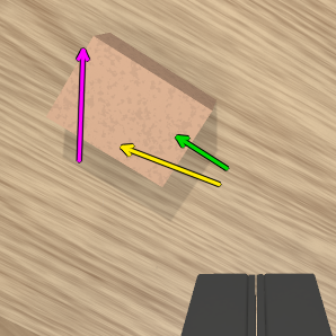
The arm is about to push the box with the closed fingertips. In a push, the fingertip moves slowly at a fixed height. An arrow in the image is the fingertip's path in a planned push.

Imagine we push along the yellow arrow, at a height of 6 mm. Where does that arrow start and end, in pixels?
From [219, 184] to [122, 147]

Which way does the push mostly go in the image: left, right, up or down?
left

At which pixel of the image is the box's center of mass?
[135, 108]

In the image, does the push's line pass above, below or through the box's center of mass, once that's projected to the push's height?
Below it

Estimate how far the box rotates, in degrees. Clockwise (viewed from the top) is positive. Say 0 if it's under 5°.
43
